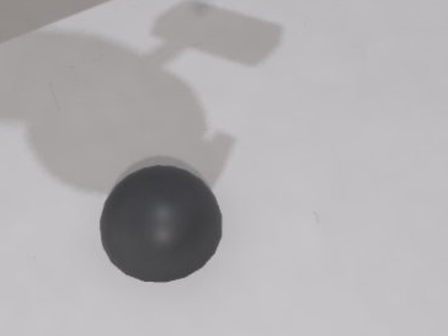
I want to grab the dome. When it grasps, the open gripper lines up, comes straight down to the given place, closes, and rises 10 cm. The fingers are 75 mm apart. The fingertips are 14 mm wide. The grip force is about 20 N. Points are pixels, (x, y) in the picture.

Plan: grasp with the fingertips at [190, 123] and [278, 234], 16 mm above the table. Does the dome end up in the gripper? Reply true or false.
false
